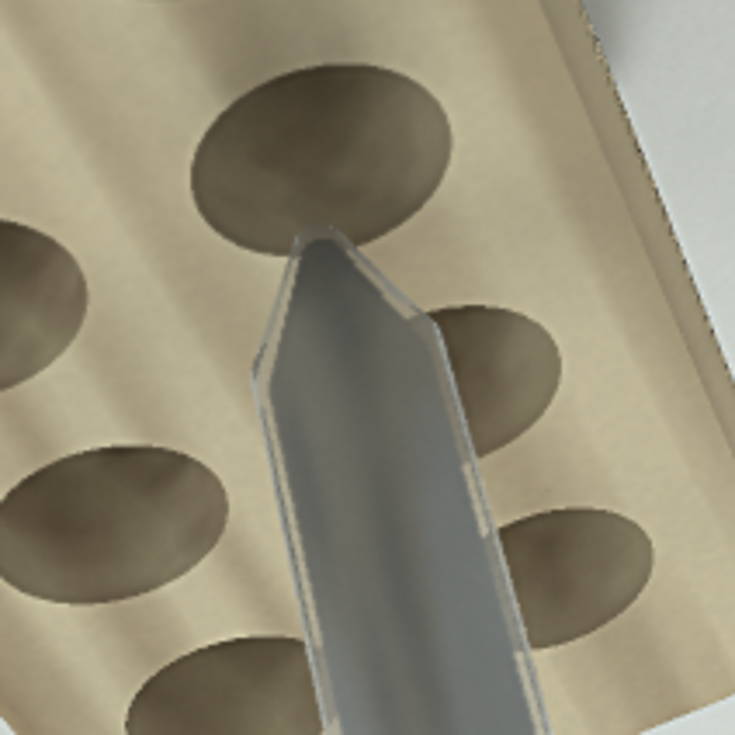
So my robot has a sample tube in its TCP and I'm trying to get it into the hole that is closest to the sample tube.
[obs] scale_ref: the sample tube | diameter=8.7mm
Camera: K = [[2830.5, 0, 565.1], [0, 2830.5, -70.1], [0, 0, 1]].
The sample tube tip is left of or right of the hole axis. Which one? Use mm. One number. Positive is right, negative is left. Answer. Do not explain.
-1

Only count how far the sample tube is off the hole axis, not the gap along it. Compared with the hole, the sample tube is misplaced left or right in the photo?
Left

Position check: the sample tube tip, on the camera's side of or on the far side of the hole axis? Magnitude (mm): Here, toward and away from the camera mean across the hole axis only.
5 mm to the far side

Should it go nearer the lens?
Yes

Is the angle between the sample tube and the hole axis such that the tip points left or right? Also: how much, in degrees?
1° right

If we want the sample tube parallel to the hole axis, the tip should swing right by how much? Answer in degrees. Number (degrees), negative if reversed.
-1

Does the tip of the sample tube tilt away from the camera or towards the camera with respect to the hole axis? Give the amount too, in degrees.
0°

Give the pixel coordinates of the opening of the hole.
(322, 163)

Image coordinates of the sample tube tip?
(317, 240)

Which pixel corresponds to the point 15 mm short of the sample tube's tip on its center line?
(379, 491)

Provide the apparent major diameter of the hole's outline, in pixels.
267

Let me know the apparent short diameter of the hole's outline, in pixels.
186

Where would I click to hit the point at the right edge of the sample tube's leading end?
(340, 234)

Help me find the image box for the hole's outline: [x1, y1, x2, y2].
[190, 64, 451, 257]

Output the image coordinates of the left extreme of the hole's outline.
(193, 199)

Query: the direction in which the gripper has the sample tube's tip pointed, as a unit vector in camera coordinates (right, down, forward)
[-0.24, -0.63, 0.74]

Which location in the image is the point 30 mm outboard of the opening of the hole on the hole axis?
(474, 713)

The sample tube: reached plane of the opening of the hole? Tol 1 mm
yes

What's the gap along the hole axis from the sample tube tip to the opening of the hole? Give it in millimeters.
0 mm

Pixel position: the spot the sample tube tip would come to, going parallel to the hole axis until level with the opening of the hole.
(316, 238)

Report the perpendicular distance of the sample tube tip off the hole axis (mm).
5
